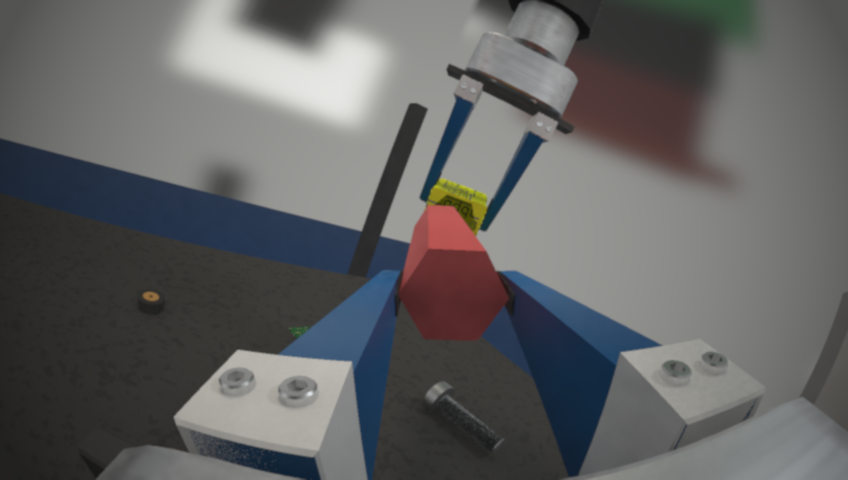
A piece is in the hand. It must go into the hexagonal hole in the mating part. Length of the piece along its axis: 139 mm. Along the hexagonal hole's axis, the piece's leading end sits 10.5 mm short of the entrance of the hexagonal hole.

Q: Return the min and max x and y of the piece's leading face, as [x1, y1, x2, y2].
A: [415, 205, 463, 249]
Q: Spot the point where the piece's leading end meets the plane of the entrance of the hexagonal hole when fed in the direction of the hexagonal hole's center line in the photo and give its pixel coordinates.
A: [441, 224]
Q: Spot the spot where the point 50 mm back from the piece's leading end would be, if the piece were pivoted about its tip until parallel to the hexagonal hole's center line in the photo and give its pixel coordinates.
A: [429, 247]
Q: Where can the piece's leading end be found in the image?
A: [439, 227]
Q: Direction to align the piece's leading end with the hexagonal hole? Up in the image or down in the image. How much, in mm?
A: up, 3.9 mm
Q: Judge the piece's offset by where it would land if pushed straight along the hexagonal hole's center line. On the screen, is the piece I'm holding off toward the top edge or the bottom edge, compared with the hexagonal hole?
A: bottom
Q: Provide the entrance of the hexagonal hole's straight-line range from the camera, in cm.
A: 25.4 cm
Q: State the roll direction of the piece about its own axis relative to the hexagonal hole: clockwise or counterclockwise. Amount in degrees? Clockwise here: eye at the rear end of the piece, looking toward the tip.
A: counterclockwise, 16.7°
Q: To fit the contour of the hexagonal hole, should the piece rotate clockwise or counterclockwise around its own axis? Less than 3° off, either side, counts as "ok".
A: clockwise
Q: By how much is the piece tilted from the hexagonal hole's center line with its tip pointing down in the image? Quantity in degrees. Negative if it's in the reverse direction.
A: +4.2
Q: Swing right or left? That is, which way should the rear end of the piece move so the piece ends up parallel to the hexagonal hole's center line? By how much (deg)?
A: left, 8.5°
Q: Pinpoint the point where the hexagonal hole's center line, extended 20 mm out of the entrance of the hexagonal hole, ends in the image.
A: [449, 225]
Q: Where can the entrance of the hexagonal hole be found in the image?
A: [451, 219]
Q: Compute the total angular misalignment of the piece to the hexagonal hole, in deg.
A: 9.5°
